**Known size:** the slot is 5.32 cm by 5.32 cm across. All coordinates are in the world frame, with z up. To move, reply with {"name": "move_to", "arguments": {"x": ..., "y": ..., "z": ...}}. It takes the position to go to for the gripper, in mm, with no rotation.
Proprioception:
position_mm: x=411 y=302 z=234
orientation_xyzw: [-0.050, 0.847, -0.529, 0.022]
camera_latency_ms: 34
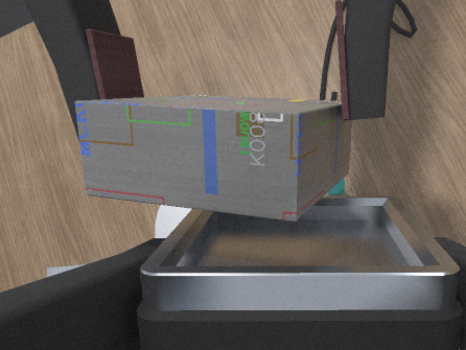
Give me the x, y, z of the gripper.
x=411 y=302 z=234
